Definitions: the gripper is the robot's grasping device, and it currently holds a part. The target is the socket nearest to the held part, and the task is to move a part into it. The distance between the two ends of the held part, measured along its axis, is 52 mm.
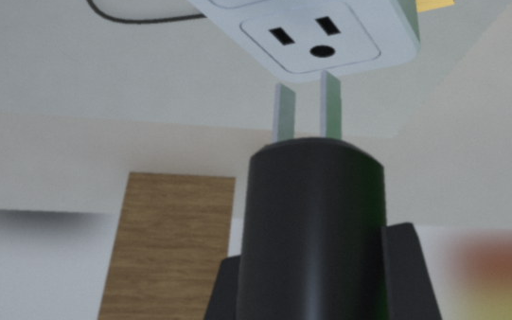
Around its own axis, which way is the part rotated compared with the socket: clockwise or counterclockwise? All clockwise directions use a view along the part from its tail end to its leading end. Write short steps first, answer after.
Across its leading end, its midline runs from (295, 95) to (344, 82)
Matched to the socket, that would run from (293, 94) to (346, 84)
So it's rolled about 9° counterclockwise
=> Counterclockwise
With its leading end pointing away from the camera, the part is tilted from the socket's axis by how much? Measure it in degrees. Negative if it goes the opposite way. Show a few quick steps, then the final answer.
If it were straight, the part would be seen about 65° from end-on
It's seen about 65° from end-on
Its tail end leans 65 - 65 = 0°
=> 0
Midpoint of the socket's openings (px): (313, 41)
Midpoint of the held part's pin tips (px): (319, 89)
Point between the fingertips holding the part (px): (317, 245)
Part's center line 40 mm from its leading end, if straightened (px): (316, 271)
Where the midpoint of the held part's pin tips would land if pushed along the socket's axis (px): (320, 41)
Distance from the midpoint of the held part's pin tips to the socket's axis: 1.8 mm
